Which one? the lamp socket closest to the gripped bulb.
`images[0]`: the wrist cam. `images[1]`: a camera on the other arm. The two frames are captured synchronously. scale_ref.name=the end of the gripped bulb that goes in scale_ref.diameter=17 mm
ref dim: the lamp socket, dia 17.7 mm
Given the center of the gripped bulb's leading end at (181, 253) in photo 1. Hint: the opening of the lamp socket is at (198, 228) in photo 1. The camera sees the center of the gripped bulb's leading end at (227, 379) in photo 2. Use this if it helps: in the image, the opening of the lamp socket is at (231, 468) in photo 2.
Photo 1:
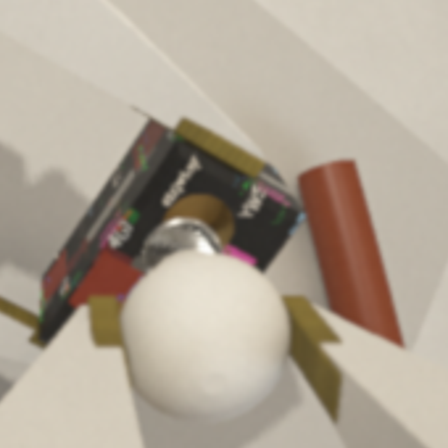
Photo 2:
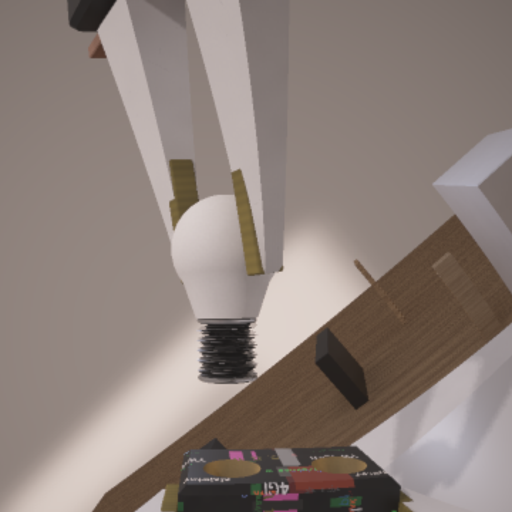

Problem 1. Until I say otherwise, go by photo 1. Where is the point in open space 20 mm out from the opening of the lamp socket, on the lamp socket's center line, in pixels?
(210, 264)

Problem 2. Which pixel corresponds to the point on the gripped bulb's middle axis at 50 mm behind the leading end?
(214, 381)

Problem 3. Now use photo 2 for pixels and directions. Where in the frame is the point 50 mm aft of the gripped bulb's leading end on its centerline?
(225, 198)

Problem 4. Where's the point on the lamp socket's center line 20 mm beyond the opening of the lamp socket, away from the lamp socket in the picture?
(232, 404)

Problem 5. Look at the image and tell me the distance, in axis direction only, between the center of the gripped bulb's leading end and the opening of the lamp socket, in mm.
29 mm

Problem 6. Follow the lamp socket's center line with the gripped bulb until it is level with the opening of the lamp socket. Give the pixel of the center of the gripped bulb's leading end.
(226, 479)

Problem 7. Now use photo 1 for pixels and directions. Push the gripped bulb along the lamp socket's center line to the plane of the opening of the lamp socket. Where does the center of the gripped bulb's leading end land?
(167, 201)

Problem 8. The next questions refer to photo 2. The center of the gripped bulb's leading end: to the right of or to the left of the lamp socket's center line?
Left

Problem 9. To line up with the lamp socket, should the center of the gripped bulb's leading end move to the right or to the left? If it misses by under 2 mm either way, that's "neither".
neither

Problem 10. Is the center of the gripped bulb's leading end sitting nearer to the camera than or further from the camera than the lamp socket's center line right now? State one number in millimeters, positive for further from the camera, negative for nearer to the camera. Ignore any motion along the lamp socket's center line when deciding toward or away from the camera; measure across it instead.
-10

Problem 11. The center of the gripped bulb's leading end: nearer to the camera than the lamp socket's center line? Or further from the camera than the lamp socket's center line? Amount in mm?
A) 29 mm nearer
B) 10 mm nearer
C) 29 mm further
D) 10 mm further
B

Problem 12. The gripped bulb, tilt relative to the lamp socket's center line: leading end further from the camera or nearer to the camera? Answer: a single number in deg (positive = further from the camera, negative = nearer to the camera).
1.2

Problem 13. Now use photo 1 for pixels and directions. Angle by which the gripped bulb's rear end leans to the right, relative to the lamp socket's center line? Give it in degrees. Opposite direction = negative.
-0.2

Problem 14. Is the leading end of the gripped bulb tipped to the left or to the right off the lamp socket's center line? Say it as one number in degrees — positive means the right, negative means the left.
0.2
